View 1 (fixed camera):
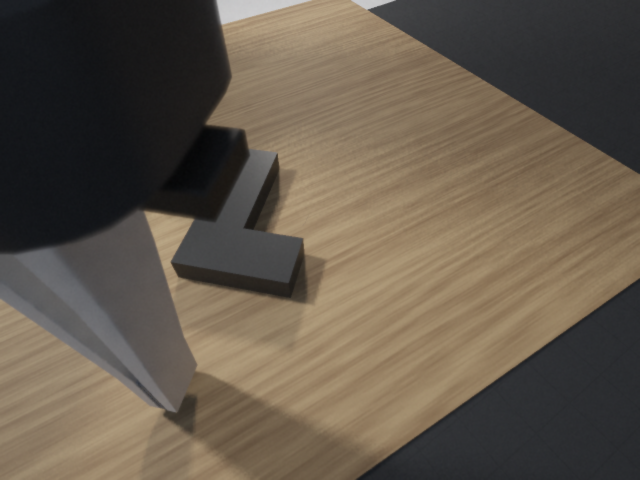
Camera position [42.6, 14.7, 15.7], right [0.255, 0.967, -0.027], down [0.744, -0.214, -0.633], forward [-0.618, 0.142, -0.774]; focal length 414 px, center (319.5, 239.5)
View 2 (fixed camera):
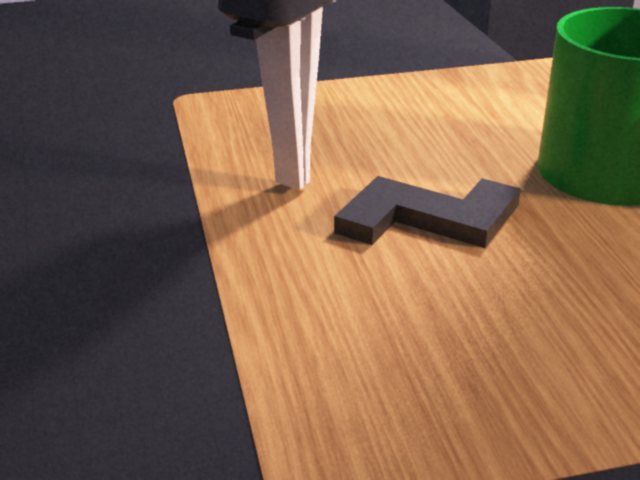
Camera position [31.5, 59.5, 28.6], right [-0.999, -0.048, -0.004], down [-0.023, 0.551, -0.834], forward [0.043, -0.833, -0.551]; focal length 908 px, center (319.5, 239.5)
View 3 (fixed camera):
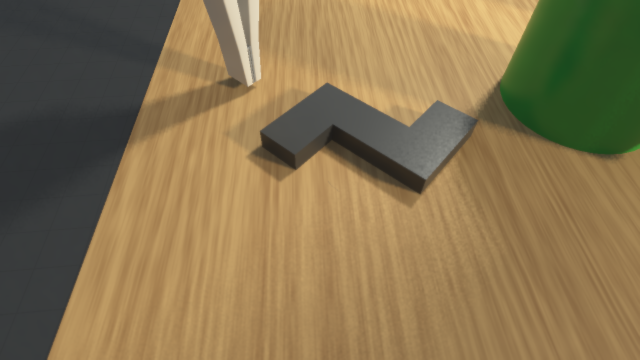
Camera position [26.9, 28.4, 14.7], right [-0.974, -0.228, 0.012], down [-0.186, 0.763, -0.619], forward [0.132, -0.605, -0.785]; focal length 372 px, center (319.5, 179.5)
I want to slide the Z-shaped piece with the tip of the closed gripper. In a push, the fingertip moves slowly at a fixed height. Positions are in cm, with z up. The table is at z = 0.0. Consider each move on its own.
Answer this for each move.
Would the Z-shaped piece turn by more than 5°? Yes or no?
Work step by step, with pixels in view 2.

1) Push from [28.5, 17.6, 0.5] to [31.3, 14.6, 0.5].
Center of mass: [429, 210]
Path: [412, 247] to [362, 217]
Looking along the push, its line passes 3.4 cm left of the center of mass.
Pushing on the left turns it clockwise.
Answer: Yes

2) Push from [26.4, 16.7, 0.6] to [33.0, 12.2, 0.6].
Center of mass: [429, 210]
Path: [449, 238] to [333, 194]
Looking along the push, its line passes 1.9 cm left of the center of mass.
Pushing on the left turns it clockwise.
Answer: Yes
